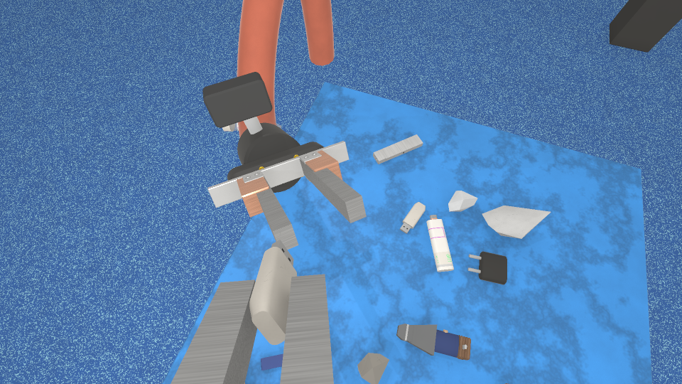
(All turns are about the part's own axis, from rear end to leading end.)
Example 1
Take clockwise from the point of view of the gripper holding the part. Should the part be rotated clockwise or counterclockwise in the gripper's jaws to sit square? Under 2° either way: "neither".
clockwise
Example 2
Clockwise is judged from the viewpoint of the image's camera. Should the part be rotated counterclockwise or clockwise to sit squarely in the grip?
clockwise
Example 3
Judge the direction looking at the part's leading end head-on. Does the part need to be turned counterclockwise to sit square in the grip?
yes
